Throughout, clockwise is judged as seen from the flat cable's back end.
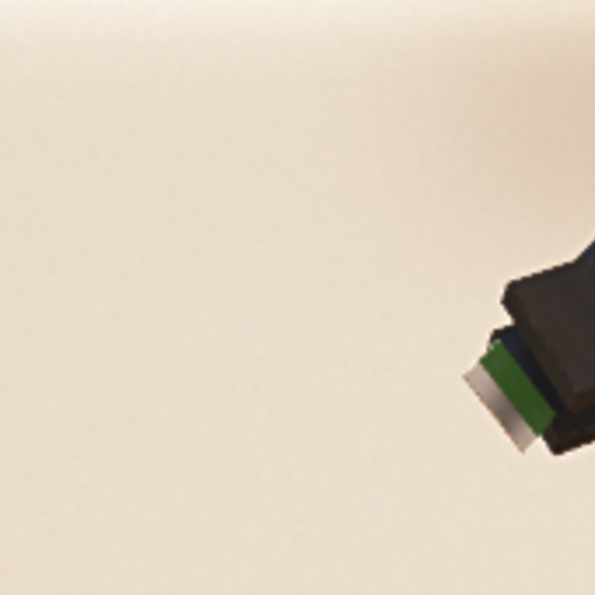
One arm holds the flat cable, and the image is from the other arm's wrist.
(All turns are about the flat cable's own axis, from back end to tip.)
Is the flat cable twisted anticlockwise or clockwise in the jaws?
anticlockwise
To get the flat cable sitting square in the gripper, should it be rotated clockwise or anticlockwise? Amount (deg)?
30° clockwise
